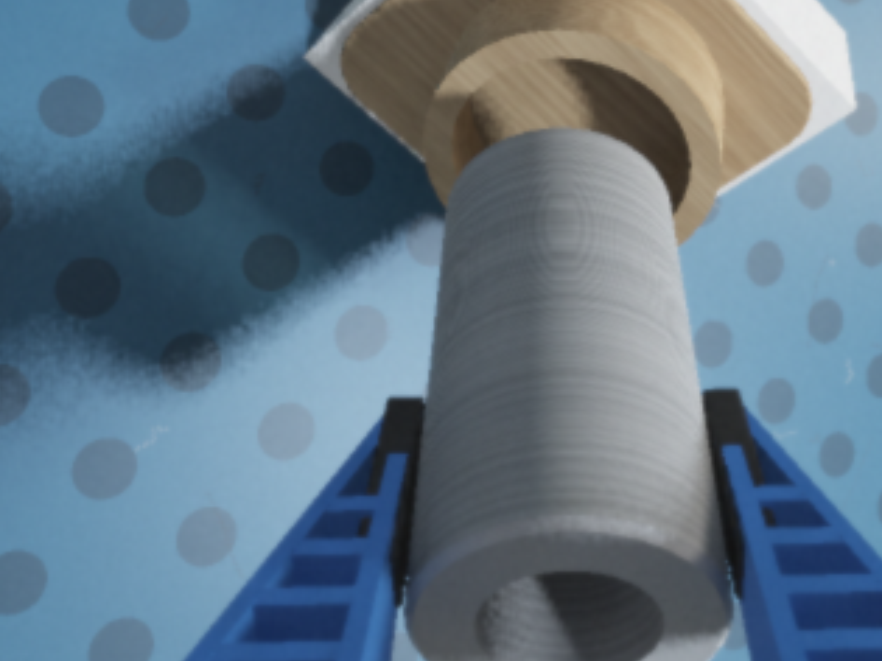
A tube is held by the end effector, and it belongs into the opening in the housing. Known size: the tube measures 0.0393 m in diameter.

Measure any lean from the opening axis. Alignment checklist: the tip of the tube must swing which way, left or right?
right
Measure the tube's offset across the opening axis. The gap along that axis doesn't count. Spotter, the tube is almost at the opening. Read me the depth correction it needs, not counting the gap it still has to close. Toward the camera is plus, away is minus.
+3 mm
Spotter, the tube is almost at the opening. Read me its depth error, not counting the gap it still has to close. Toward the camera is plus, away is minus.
-3 mm
